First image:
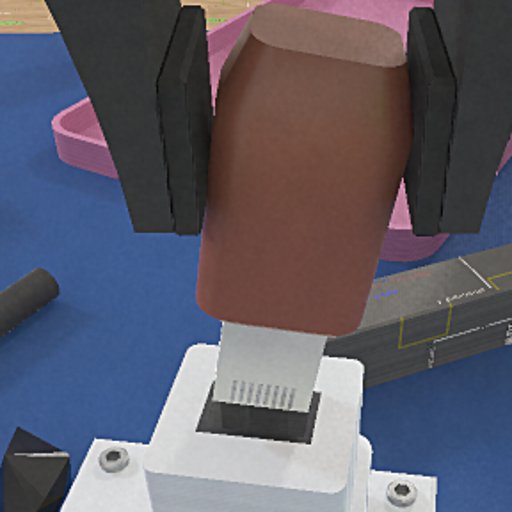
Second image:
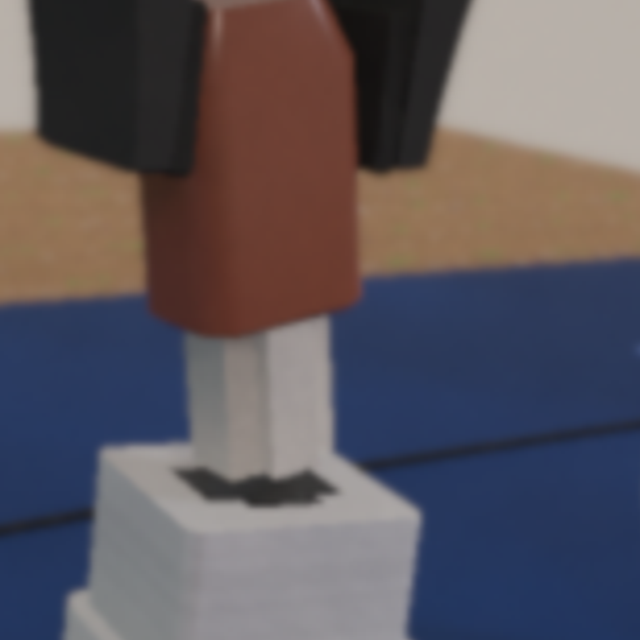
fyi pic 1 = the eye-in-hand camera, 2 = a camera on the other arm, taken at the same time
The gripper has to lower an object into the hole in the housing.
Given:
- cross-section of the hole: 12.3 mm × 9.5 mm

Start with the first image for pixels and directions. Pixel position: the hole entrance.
(260, 411)
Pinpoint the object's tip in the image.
(261, 388)
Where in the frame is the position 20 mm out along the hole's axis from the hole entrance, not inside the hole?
(253, 279)
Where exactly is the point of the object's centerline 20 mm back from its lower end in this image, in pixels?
(286, 256)
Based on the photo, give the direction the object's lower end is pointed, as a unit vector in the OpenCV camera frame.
[-0.18, 0.71, 0.68]
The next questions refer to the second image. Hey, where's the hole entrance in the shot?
(256, 481)
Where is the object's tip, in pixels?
(263, 456)
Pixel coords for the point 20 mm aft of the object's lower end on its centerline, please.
(252, 256)
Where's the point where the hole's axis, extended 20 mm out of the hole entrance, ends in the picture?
(277, 280)
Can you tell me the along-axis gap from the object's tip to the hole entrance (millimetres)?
2.9
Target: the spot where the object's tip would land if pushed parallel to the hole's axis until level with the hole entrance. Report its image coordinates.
(260, 485)
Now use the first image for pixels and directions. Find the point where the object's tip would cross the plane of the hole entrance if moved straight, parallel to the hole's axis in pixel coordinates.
(262, 405)
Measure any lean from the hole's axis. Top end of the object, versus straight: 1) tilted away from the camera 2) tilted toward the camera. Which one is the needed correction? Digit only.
1
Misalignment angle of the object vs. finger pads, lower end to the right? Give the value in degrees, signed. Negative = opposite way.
-10
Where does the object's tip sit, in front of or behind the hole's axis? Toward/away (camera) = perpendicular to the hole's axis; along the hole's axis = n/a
Behind
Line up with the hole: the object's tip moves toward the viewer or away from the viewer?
Toward
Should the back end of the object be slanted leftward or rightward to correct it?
It should be slanted leftward.
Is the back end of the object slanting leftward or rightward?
It slants rightward.
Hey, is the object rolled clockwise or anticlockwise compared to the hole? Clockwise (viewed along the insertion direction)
Anticlockwise
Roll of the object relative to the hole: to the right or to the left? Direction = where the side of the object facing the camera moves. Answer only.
Right
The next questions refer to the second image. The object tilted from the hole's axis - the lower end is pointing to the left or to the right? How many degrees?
9° right
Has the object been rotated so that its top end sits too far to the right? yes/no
no
